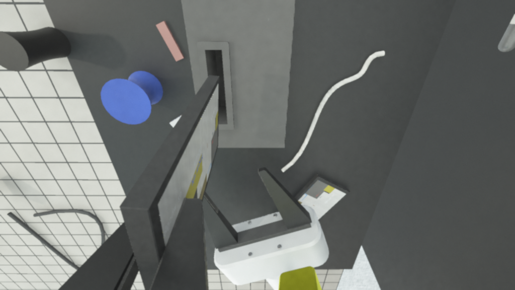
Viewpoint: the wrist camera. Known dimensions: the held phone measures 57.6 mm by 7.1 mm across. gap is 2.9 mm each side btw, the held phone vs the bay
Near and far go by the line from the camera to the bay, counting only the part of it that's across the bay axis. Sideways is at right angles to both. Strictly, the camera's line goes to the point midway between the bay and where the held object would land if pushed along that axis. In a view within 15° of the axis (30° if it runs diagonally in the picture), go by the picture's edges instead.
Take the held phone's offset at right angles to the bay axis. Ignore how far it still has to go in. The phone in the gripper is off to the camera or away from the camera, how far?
Away from the camera, 8.4 mm.
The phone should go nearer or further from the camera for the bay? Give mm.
Nearer, 8.4 mm.
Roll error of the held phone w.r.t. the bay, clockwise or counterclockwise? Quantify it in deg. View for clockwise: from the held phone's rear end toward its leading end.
6 degrees clockwise
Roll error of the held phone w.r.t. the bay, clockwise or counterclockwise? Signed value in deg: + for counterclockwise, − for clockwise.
-6
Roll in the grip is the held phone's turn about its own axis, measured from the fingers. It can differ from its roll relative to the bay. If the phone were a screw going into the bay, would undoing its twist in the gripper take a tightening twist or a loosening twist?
It would take a loosening twist of 6 degrees.
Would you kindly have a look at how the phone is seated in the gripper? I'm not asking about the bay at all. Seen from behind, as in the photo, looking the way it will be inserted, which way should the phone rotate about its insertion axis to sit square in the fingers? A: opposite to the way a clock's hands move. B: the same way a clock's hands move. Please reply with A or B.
A
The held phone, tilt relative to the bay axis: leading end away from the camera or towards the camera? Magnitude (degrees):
0 degrees
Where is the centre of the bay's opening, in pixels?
(217, 90)
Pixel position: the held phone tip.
(214, 113)
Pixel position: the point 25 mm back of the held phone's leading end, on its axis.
(208, 128)
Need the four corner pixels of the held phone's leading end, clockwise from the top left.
(209, 74), (219, 76), (218, 145), (209, 144)
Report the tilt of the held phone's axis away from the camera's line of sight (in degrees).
26
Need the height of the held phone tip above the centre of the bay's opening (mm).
25.0
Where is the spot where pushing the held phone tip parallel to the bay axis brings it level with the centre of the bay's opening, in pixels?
(218, 101)
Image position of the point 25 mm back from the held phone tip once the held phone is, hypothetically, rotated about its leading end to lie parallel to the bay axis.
(208, 128)
